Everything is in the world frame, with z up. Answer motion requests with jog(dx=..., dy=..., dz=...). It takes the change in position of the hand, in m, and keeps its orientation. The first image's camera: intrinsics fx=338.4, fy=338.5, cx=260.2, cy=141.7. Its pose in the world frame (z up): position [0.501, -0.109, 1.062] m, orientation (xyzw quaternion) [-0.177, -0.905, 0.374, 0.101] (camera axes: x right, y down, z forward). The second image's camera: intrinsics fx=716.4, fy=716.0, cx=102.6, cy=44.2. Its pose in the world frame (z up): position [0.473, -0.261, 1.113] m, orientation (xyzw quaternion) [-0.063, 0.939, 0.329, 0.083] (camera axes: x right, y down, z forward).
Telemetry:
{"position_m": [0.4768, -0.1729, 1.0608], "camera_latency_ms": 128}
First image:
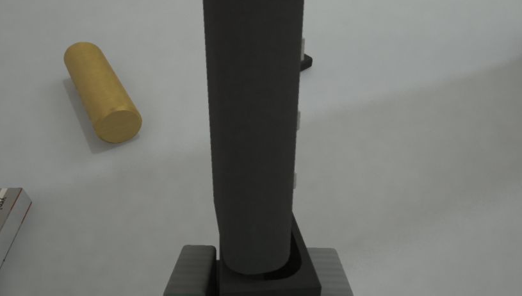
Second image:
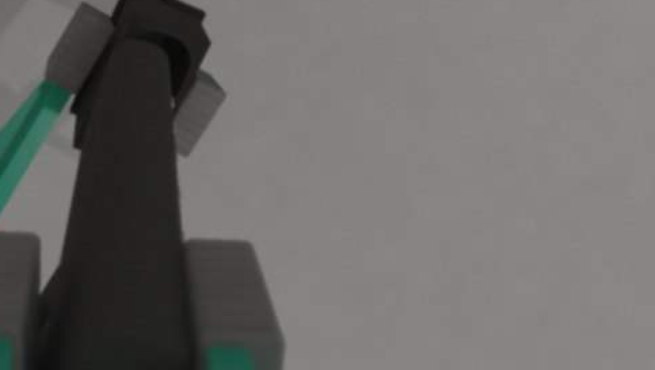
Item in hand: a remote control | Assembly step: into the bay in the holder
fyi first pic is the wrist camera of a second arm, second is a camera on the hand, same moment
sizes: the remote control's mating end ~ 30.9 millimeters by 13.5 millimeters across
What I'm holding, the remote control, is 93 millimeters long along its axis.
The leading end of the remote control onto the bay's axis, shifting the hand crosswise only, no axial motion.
jog(dx=-0.0035, dy=-0.0002, dz=-0.0007)
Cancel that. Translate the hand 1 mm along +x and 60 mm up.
jog(dx=0.0010, dy=0.0000, dz=0.0600)
